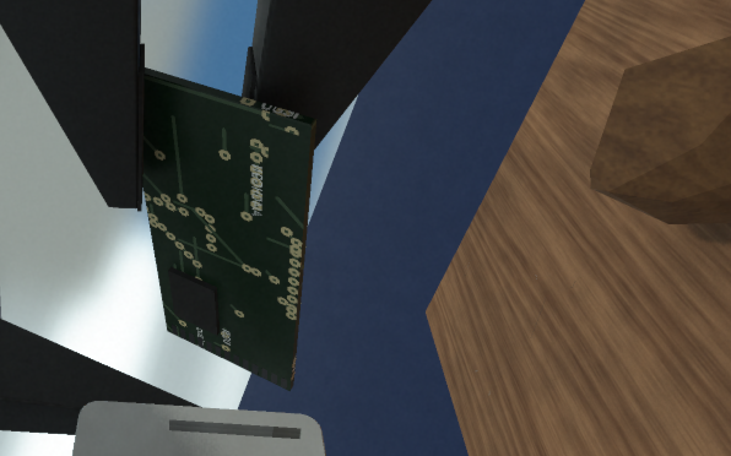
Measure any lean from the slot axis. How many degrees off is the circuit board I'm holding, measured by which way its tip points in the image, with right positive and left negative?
5°
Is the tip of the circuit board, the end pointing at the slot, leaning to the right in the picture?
Yes
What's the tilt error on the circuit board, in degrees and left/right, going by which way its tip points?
5° right
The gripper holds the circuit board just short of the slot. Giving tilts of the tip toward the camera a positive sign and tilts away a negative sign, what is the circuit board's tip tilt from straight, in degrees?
-14°
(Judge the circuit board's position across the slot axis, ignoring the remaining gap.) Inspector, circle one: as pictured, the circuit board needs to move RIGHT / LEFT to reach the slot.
Right
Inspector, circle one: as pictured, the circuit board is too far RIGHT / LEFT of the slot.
Left
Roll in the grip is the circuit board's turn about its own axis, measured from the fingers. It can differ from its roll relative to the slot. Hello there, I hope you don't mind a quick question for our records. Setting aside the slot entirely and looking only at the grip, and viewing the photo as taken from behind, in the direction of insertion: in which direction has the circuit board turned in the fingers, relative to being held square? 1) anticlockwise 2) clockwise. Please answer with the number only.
2
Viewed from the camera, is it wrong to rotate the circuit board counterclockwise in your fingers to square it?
No
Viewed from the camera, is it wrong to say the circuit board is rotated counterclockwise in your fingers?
Yes
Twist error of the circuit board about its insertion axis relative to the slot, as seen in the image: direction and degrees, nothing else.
clockwise 30°
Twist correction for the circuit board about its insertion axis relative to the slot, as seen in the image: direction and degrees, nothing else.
counterclockwise 30°
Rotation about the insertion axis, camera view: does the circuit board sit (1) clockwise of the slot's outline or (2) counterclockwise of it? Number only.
1
